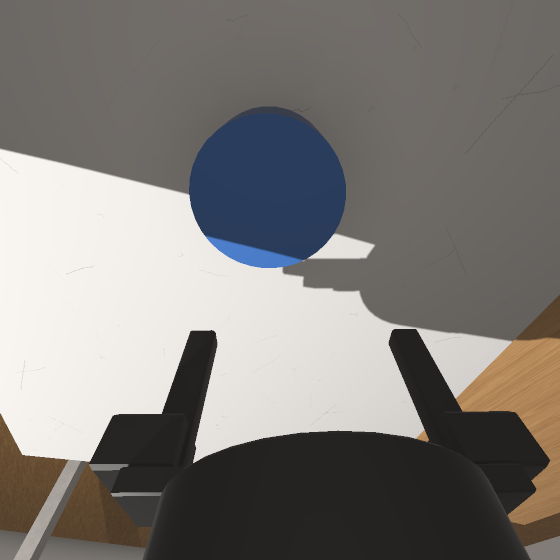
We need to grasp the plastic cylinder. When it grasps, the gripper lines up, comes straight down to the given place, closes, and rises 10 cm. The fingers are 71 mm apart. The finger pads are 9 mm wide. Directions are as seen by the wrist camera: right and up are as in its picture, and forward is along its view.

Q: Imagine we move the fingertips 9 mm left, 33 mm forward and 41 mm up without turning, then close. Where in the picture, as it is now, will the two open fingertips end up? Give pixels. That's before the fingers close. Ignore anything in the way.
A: (213, 246) and (347, 245)

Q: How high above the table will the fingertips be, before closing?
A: 13 mm

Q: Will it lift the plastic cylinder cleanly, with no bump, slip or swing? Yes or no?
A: No
